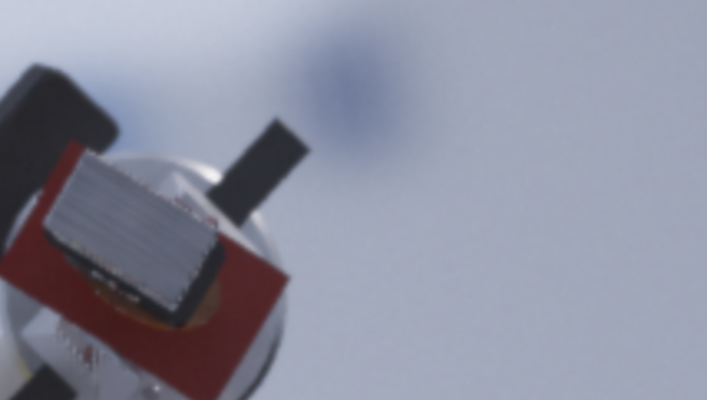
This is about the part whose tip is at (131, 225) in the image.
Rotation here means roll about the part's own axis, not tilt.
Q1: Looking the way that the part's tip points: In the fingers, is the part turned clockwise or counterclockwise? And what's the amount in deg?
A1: 13° clockwise

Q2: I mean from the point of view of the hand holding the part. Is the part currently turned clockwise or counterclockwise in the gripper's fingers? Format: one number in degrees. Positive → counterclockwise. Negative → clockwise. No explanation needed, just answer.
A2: -13

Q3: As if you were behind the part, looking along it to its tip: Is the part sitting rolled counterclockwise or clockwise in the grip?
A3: Clockwise
